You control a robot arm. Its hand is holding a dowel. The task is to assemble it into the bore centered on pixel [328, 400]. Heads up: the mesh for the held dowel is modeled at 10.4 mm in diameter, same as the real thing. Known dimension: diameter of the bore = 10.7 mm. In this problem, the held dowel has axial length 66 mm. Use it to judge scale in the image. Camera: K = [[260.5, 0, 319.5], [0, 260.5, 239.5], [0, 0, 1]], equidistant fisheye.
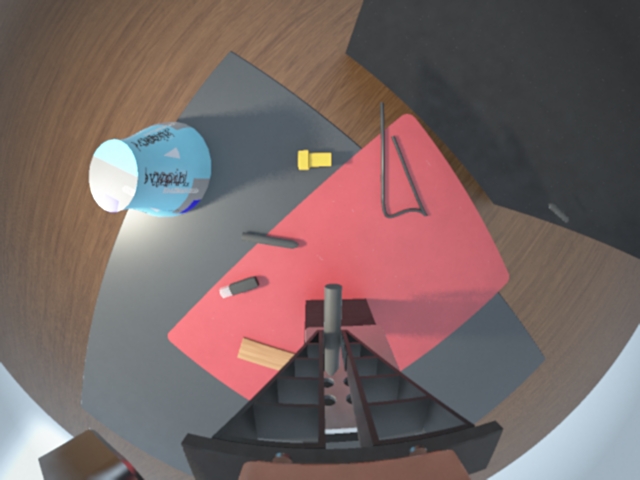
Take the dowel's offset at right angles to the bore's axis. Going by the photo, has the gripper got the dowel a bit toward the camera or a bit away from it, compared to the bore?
A bit away from the camera, 12.3 mm.
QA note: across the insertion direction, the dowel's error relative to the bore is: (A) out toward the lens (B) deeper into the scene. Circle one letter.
B
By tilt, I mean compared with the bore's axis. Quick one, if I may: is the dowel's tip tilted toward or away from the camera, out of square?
Toward
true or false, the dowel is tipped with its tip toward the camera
true
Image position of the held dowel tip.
(331, 374)
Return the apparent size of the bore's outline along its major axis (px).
16
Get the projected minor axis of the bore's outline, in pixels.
11
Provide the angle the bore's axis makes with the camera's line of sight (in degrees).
38
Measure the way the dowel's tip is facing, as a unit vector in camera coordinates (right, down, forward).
[0.00, 0.98, 0.18]
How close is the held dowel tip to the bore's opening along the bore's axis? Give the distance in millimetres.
14.8 mm
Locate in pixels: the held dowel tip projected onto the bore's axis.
(328, 386)
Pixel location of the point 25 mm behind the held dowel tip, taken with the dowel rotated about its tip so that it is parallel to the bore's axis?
(332, 347)
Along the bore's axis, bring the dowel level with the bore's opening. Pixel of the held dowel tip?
(330, 387)
